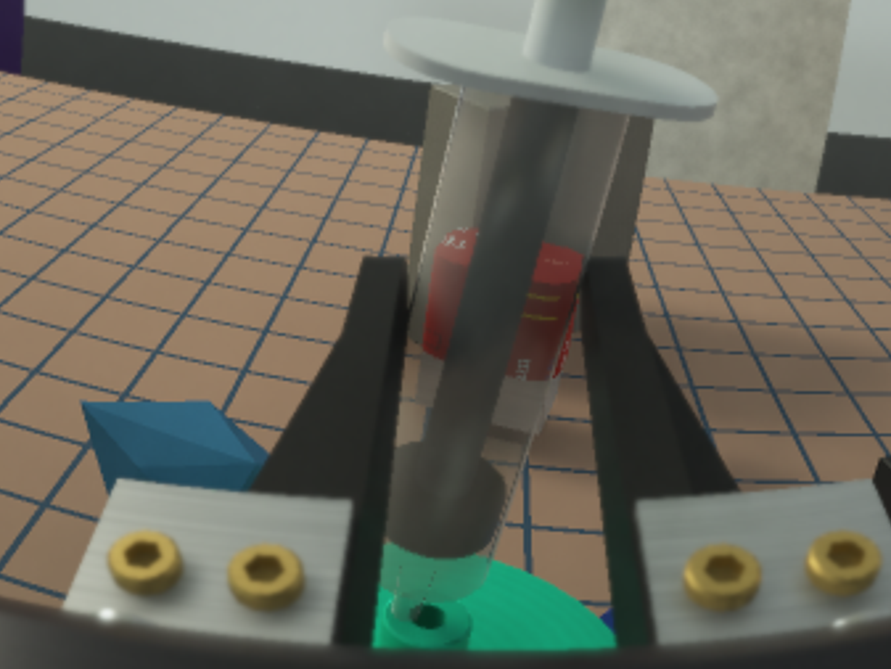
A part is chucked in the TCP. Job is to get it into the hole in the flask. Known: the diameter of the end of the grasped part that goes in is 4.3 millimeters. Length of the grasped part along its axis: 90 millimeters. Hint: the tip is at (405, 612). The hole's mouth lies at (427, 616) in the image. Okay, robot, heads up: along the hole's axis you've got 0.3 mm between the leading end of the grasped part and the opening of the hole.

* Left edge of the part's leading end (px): (391, 609)
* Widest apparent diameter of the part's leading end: 27 px
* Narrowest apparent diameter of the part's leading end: 18 px
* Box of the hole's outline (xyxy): [408, 604, 446, 628]
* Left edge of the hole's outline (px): (408, 613)
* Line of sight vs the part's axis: 44°
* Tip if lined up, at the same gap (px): (428, 614)
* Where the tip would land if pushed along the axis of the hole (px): (404, 614)
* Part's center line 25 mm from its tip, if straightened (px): (426, 461)
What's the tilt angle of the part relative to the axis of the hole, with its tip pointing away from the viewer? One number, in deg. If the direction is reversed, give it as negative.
4
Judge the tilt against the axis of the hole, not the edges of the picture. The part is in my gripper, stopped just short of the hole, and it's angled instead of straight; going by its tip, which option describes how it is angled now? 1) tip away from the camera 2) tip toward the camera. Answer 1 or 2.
1
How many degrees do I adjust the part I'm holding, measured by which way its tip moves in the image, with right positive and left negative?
5°
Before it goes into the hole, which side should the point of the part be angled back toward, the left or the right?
It should be angled back toward the right.
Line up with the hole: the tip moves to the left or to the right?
Right
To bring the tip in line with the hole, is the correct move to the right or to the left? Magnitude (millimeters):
2.9 mm right
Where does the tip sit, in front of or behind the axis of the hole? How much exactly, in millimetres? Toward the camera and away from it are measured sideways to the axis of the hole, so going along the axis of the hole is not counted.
0.2 mm in front
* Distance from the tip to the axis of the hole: 2.9 mm
